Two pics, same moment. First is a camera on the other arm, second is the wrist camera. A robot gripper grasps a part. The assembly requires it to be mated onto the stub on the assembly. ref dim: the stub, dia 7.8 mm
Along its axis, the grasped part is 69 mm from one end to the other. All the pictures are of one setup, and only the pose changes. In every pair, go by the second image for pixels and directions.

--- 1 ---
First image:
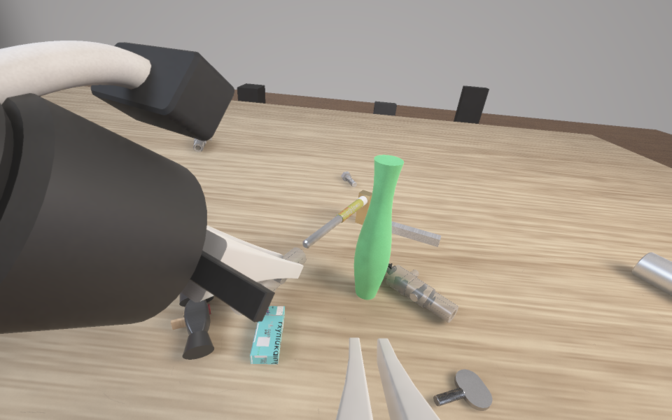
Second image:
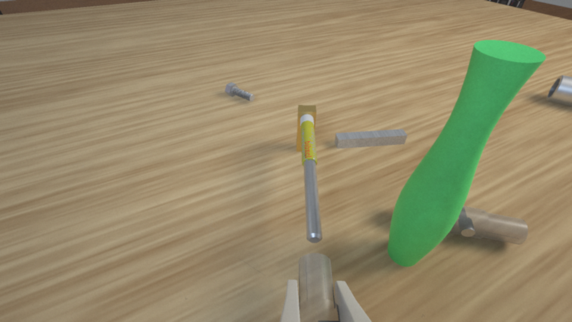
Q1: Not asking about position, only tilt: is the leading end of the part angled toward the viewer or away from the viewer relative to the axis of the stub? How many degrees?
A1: 0.0°
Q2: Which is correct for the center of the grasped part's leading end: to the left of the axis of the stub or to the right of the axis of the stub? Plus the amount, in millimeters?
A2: Left, 1 mm
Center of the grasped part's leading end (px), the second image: (314, 261)
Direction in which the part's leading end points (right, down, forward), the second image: [0.02, -0.66, 0.75]

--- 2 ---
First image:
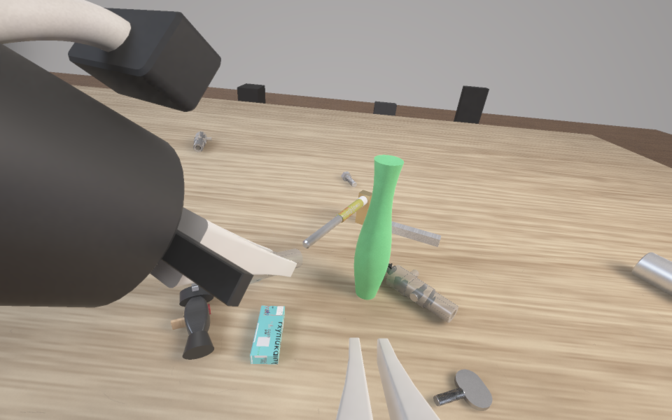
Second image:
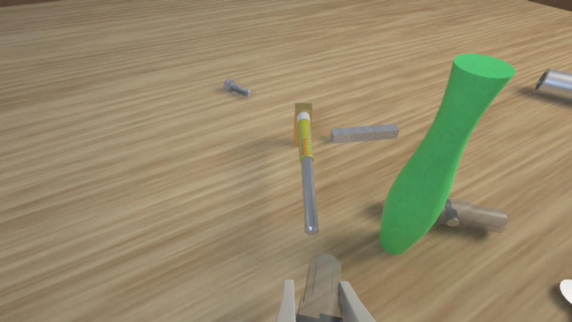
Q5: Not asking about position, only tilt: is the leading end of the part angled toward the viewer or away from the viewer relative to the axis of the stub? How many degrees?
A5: Away, 17.1°
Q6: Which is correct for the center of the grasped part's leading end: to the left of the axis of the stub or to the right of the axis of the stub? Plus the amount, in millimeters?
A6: Right, 5 mm
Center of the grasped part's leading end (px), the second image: (325, 264)
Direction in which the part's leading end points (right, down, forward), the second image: [0.20, -0.45, 0.87]

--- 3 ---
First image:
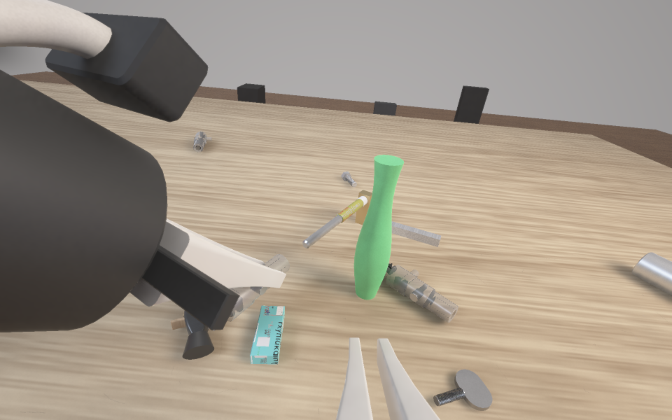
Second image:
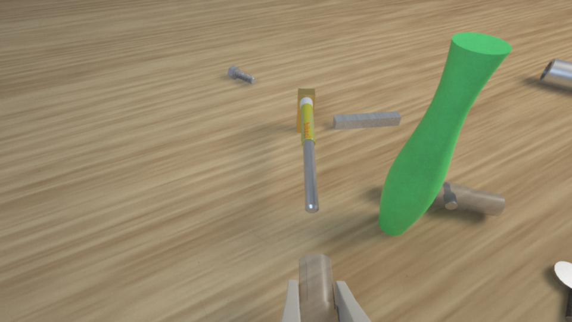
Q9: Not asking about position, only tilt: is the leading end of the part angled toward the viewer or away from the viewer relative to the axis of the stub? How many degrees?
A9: 0.0°
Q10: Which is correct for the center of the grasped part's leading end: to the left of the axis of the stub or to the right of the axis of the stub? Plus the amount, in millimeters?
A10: 0 mm
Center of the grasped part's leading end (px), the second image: (314, 260)
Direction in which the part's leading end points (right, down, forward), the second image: [0.02, -0.70, 0.71]

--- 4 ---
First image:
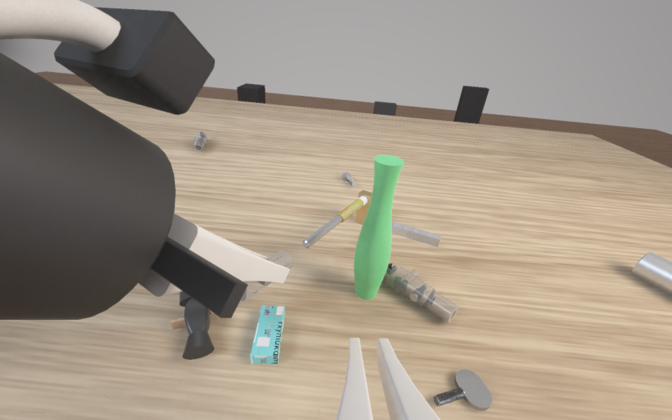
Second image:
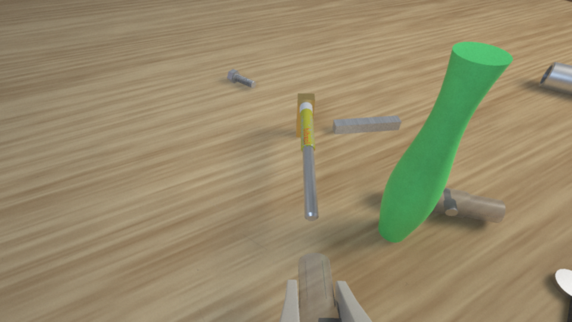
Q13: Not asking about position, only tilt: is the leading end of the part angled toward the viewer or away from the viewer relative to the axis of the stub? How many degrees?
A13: Away, 9.3°
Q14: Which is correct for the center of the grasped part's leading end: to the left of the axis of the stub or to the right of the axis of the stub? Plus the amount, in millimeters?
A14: 0 mm
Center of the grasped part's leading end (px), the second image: (313, 262)
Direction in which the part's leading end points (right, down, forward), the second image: [0.01, -0.58, 0.82]

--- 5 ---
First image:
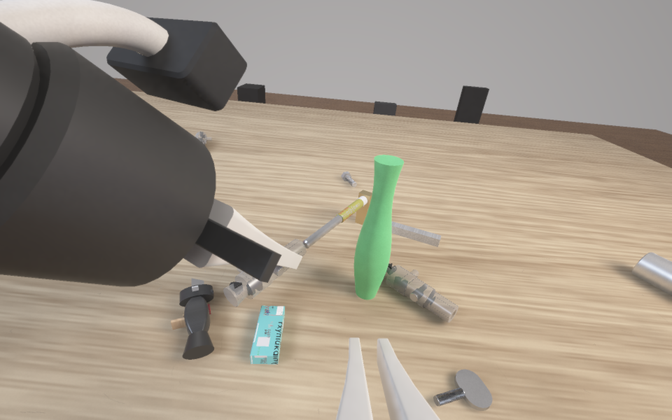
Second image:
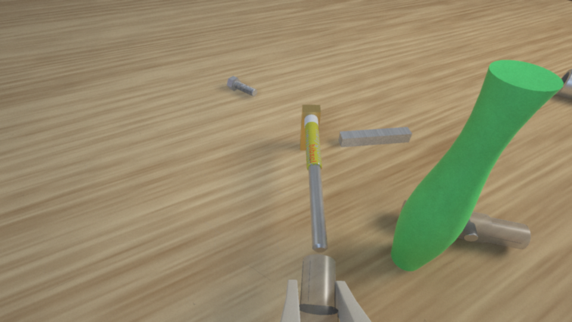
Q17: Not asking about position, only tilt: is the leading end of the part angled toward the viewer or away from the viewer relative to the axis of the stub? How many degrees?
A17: Toward, 3.9°
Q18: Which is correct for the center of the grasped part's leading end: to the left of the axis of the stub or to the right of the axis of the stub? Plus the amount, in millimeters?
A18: Left, 1 mm
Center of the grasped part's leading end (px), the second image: (318, 260)
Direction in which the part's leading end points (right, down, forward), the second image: [0.10, -0.75, 0.65]

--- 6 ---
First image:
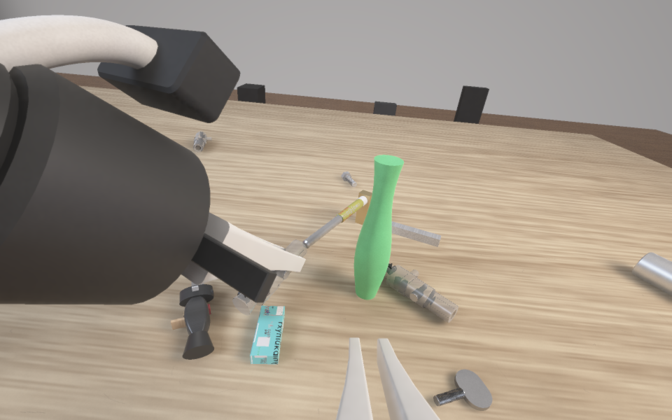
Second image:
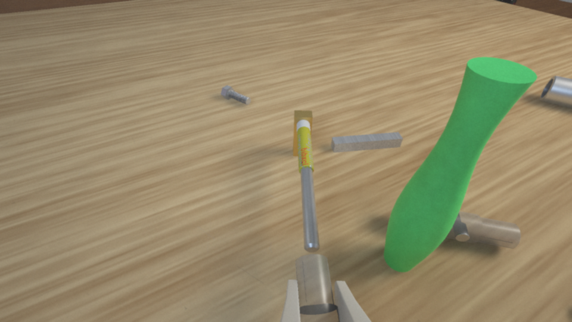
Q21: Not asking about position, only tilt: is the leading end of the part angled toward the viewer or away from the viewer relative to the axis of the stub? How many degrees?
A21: Toward, 6.6°
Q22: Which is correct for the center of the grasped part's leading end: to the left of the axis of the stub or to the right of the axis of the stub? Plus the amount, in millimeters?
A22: Left, 1 mm
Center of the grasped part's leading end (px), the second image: (311, 260)
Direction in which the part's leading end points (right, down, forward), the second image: [-0.06, -0.75, 0.66]
